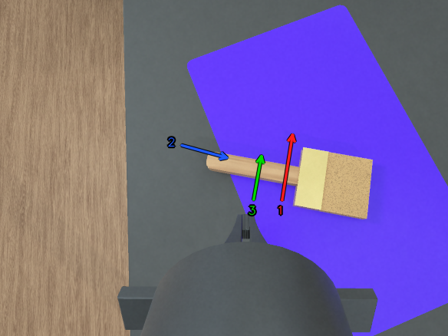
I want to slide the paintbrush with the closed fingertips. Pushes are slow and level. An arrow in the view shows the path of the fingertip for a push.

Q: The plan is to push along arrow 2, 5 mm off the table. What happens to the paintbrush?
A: It slides along with almost no turn.
